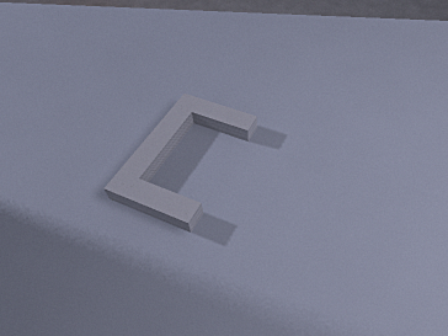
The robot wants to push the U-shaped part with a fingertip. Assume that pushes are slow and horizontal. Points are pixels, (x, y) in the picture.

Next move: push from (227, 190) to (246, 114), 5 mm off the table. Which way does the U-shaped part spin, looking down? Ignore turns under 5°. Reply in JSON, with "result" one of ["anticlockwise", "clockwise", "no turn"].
{"result": "anticlockwise"}

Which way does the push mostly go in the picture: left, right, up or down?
up
